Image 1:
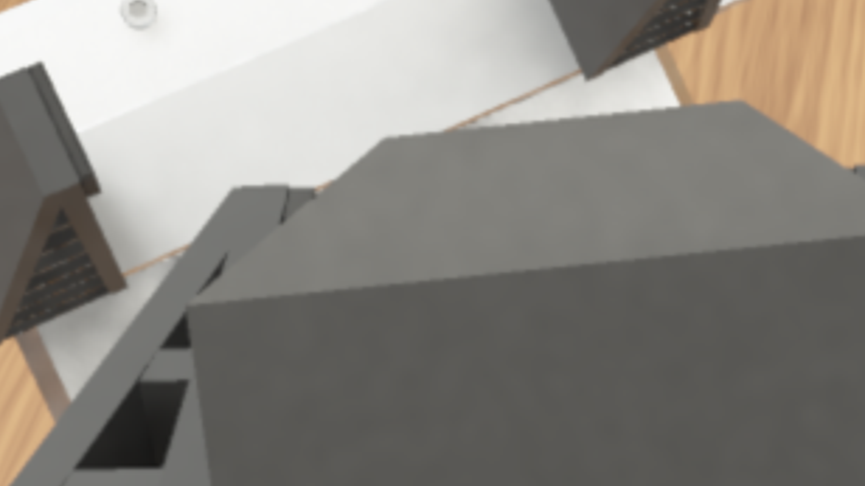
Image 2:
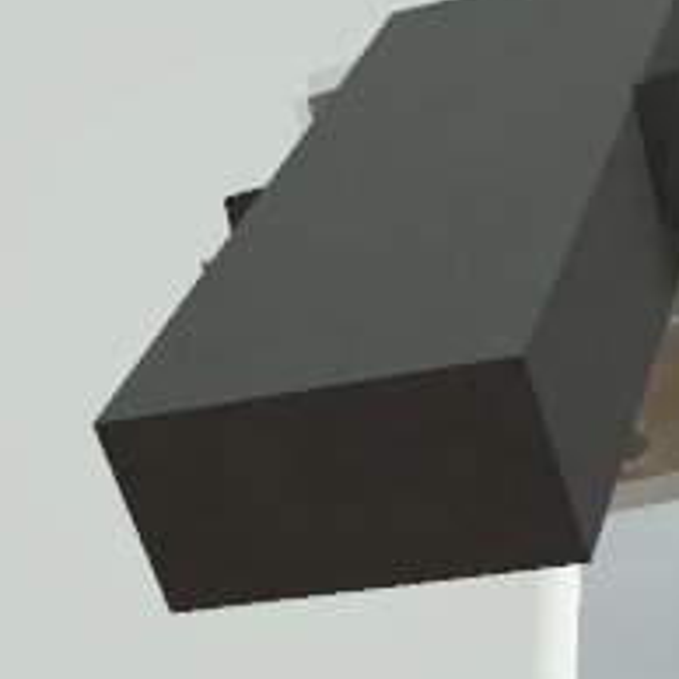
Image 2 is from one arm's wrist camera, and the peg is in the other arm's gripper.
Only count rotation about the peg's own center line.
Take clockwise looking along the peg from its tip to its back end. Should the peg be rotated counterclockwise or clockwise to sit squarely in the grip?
counterclockwise
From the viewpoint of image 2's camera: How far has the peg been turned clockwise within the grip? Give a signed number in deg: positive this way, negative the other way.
4
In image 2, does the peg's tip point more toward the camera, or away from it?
toward
